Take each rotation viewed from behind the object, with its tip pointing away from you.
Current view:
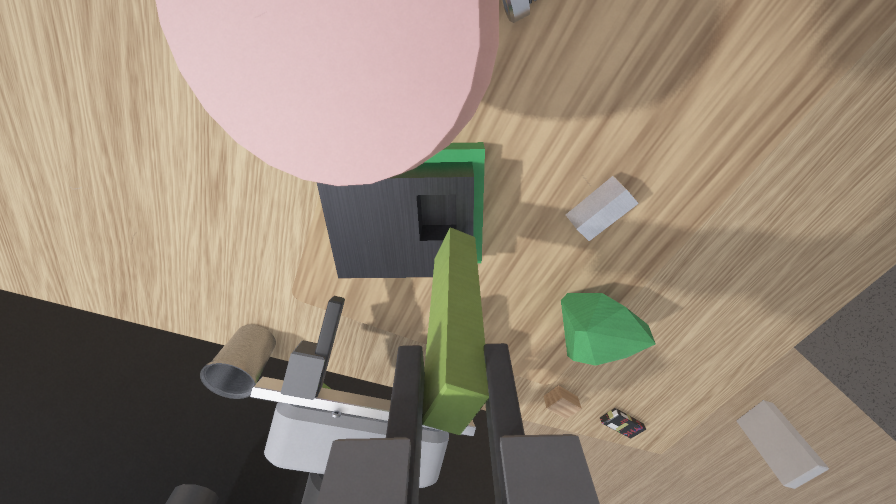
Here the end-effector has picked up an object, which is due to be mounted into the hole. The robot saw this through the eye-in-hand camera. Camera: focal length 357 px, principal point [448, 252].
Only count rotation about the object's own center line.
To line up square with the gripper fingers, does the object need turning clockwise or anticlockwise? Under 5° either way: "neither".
Anticlockwise

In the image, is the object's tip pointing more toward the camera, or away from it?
Away
